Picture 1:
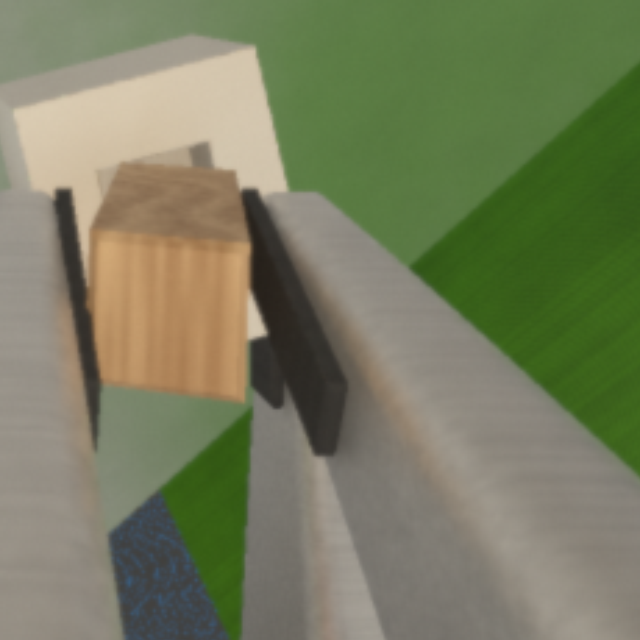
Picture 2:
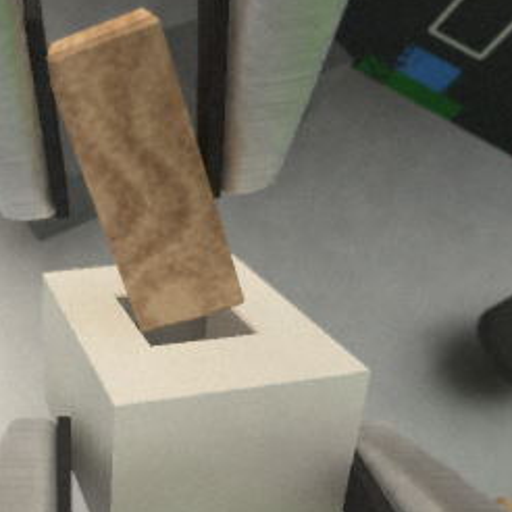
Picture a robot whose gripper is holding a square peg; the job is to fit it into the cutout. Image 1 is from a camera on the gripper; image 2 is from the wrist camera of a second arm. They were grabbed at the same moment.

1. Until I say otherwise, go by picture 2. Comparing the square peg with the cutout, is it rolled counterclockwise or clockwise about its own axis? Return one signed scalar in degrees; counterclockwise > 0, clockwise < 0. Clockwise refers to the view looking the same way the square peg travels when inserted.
-15
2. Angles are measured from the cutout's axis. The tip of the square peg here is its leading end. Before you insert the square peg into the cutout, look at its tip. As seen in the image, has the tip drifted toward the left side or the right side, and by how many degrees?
The right side, 20 degrees
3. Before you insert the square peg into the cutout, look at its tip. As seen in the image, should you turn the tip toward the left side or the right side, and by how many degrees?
The left side, 20 degrees
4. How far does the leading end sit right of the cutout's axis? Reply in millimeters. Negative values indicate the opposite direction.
0
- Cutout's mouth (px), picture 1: [167, 213]
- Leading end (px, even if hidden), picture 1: [176, 219]
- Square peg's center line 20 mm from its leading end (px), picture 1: [170, 274]
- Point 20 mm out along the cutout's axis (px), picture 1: [244, 271]
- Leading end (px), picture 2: [187, 298]
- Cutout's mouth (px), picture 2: [183, 313]
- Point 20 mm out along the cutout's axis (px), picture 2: [196, 141]
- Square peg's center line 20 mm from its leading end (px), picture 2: [131, 134]
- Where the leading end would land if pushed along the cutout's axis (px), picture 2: [185, 313]
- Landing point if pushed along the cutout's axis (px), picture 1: [169, 215]
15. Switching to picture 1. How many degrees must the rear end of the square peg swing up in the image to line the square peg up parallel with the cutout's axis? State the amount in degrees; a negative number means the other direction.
-1
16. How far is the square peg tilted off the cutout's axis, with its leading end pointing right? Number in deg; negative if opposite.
20
